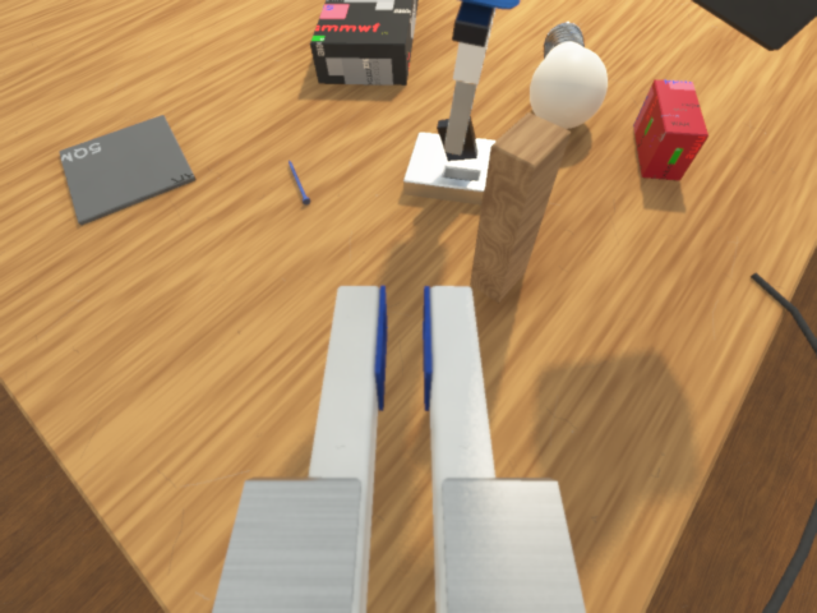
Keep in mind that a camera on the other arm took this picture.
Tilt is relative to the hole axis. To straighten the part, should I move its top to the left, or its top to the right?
Top to the right

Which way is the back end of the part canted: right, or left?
It's canted left.

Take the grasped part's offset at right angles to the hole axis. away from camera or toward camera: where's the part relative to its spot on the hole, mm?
away from camera, 4.5 mm

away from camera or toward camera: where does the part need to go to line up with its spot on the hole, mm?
toward camera, 4.5 mm

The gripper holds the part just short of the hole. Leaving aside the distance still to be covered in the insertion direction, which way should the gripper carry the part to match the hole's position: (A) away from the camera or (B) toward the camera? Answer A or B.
B
